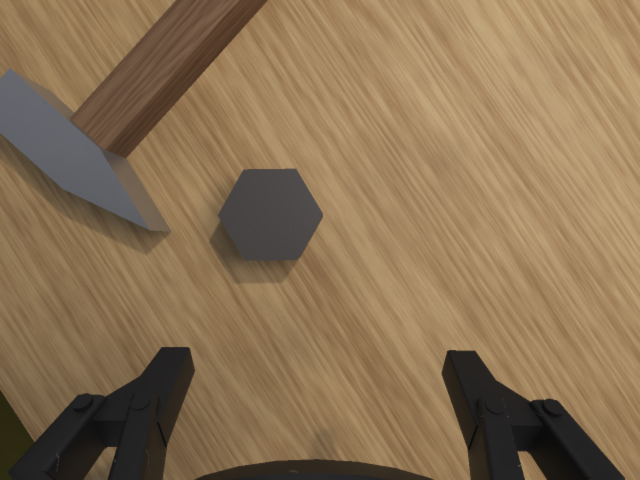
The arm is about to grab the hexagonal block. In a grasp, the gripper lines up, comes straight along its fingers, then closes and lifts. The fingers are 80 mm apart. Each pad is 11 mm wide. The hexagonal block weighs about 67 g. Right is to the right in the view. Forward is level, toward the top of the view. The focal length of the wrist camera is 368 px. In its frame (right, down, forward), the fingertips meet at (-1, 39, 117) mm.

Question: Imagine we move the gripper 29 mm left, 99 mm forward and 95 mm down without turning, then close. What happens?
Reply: The fingers miss it, and close on air.
